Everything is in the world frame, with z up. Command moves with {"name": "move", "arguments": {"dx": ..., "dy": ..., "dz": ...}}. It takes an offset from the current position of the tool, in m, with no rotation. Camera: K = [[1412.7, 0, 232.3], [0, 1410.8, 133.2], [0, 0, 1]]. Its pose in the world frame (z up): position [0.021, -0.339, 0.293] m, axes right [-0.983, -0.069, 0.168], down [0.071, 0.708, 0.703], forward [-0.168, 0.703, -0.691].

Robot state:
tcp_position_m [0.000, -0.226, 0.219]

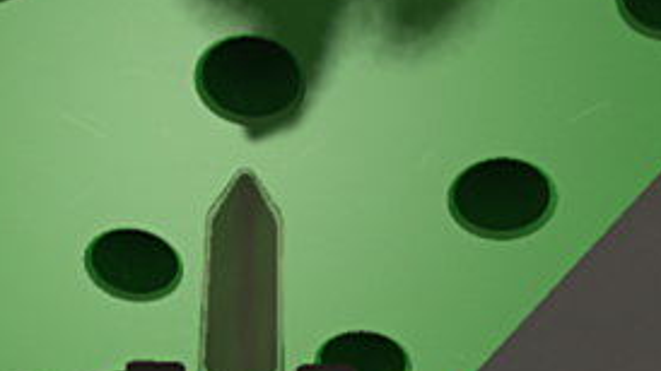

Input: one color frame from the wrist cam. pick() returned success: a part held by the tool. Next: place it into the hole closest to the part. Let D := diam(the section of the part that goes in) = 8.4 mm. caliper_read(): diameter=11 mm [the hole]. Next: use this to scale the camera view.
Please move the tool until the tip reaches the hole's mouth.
{"name": "move", "arguments": {"dx": -0.001, "dy": -0.009, "dz": -0.005}}
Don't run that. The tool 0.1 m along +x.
{"name": "move", "arguments": {"dx": 0.100, "dy": 0.000, "dz": 0.000}}
